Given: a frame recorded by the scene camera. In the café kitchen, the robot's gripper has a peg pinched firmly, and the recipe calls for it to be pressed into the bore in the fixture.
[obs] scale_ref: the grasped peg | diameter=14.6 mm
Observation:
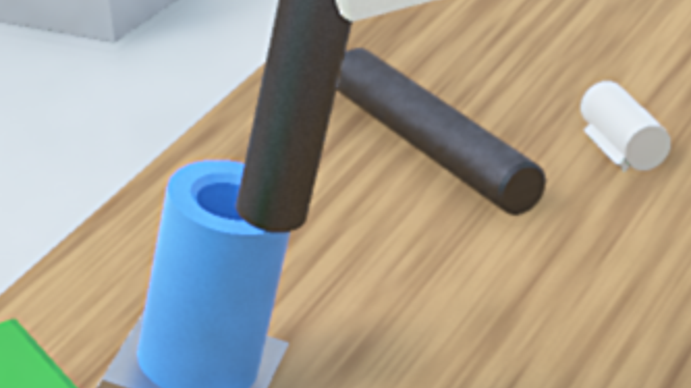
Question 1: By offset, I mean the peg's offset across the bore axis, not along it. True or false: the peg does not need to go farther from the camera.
False
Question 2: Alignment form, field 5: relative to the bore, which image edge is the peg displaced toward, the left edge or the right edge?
Right edge
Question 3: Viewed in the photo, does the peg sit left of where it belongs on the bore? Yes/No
No
